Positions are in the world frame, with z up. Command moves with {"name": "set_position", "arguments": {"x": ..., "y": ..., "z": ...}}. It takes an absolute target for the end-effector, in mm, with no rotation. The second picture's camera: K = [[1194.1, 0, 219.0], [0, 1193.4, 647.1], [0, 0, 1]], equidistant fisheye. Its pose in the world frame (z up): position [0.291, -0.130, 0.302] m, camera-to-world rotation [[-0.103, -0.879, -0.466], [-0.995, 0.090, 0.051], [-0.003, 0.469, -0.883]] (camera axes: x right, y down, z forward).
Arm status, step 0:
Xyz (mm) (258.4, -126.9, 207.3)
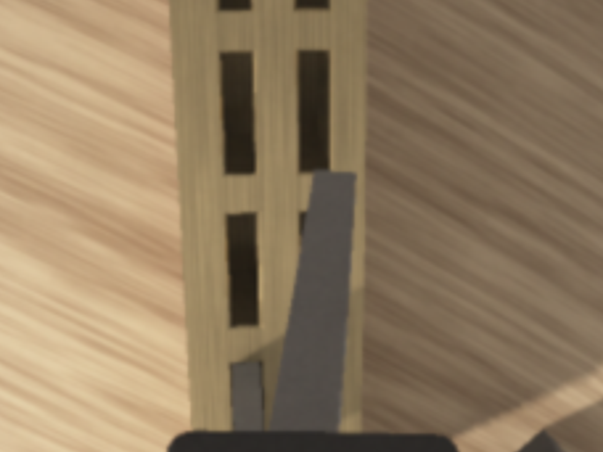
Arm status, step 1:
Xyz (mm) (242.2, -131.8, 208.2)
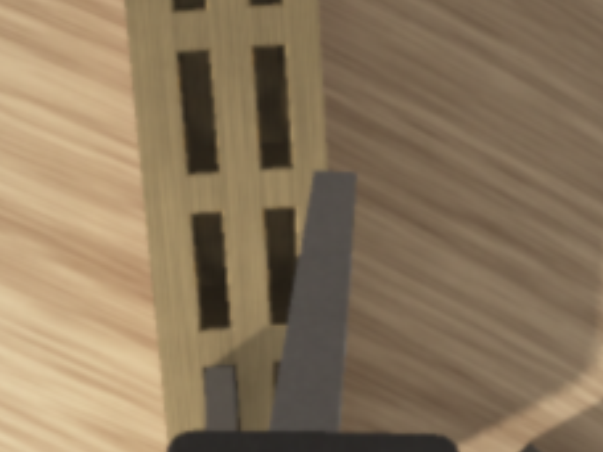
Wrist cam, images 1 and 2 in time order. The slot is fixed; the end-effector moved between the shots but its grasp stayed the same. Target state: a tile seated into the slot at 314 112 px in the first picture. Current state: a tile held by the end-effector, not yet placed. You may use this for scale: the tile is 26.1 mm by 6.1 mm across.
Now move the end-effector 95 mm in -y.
{"name": "set_position", "arguments": {"x": 242.2, "y": -226.8, "z": 208.2}}
